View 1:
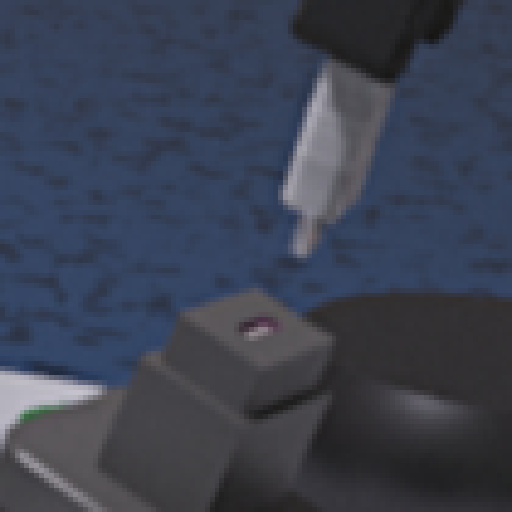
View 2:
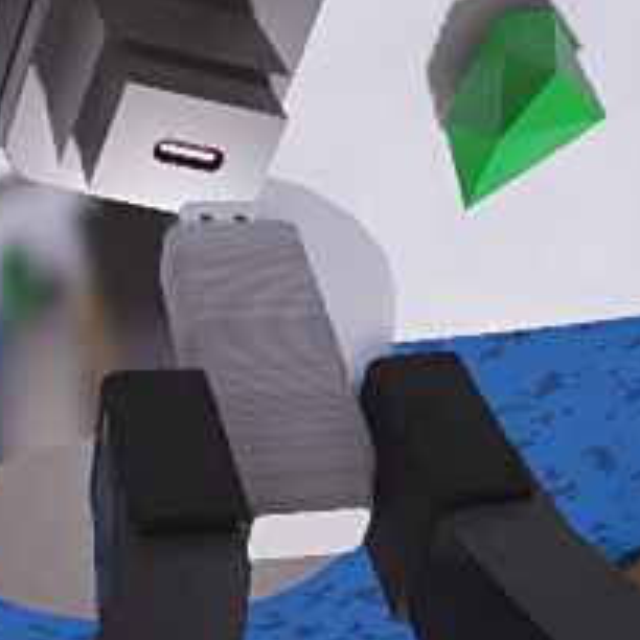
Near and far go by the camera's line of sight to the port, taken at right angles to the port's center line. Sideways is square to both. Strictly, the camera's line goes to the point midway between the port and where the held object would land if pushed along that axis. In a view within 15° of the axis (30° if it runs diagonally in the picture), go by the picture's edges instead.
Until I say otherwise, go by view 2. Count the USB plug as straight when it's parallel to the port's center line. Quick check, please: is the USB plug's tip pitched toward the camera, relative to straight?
Yes
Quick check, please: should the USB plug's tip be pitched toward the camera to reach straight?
No
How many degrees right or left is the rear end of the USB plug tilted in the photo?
3.2° left.
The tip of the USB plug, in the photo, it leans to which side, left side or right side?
right
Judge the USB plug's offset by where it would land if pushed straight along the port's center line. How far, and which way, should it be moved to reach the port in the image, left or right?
1 mm left
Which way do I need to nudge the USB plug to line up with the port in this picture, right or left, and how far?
Left, 1 mm
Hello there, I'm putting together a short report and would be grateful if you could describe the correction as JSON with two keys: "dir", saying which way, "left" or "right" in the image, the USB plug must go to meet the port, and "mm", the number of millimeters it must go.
{"dir": "left", "mm": 1}
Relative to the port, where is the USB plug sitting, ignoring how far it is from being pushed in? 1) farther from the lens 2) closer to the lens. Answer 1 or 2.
2
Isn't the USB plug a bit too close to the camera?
Yes
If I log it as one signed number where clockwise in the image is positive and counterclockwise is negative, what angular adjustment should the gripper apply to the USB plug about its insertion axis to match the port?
14.3°
